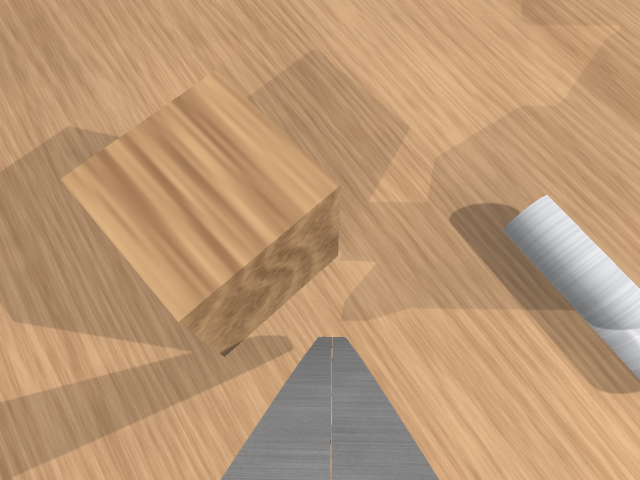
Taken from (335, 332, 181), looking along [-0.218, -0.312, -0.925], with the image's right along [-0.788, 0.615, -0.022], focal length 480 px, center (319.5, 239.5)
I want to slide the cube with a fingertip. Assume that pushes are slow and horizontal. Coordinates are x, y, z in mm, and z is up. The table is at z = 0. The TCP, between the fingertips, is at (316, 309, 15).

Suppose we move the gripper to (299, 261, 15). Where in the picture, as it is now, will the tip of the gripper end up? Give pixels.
(288, 215)

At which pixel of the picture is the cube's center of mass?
(220, 223)

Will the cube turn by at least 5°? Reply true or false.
true
